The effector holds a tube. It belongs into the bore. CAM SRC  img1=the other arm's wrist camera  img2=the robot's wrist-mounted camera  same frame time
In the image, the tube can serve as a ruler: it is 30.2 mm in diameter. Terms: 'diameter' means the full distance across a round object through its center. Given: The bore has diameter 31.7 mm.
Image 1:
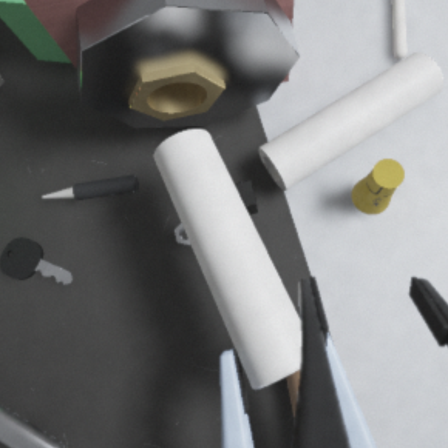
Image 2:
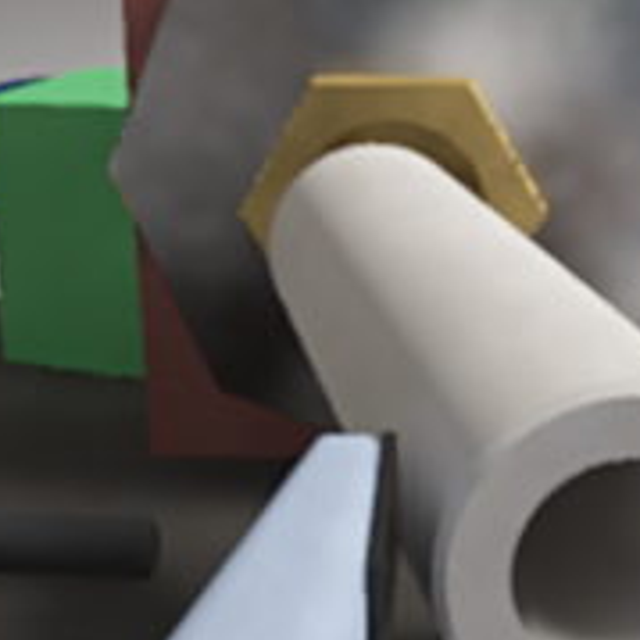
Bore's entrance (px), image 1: [177, 98]
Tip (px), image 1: [182, 147]
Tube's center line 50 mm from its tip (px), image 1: [222, 234]
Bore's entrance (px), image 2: [392, 212]
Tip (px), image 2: [370, 245]
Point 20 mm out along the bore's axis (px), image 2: [385, 244]
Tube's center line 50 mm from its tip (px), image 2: [442, 336]
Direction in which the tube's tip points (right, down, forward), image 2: [-0.23, -0.38, 0.90]
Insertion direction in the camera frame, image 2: [0.01, -0.44, 0.90]
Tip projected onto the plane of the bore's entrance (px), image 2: [381, 198]
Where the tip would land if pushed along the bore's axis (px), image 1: [173, 96]
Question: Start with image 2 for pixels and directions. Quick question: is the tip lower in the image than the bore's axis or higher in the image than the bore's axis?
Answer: Higher
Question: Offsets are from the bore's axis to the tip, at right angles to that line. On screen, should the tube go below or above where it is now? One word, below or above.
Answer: below
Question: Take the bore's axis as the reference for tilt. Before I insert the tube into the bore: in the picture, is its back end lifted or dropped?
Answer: Lifted
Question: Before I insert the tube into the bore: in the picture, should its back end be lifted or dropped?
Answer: Dropped
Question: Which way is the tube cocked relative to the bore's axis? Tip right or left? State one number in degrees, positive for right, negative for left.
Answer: -13
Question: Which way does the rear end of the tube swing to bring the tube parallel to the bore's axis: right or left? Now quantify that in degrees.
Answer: Left, 13 deg
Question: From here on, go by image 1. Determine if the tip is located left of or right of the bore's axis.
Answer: Left
